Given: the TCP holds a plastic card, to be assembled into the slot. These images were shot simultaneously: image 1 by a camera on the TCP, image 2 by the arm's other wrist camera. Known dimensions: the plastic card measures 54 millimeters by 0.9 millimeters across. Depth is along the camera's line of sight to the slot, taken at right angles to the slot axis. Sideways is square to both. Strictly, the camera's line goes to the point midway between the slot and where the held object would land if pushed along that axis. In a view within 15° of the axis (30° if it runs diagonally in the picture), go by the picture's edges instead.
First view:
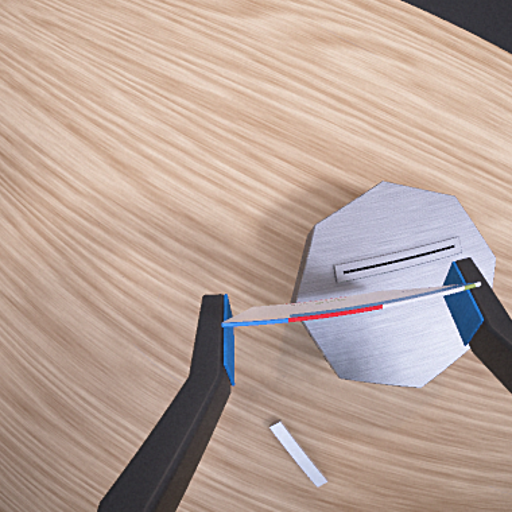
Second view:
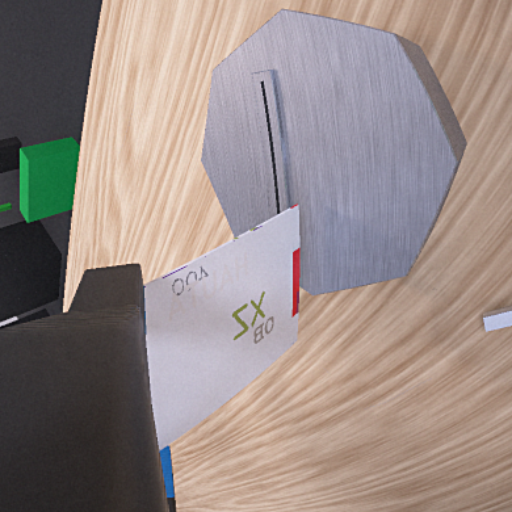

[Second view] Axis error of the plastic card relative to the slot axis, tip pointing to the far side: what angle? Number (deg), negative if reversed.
-1
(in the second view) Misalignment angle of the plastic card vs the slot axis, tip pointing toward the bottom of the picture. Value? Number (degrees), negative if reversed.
-1
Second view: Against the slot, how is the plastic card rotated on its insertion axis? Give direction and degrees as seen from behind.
Clockwise 3°
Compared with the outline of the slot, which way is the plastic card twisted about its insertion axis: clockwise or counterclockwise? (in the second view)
It's twisted clockwise.
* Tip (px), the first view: (318, 301)
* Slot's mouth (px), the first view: (402, 259)
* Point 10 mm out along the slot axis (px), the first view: (409, 257)
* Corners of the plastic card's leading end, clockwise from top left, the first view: (256, 306), (378, 291), (378, 293), (256, 308)
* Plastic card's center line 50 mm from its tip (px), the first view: (335, 305)
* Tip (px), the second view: (298, 278)
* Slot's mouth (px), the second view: (273, 160)
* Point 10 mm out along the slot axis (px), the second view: (256, 166)
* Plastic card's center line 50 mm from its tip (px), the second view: (196, 354)
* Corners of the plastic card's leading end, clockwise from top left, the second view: (296, 208), (299, 208), (297, 337), (295, 336)
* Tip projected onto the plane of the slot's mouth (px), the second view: (305, 273)
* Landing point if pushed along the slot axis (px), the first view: (317, 300)
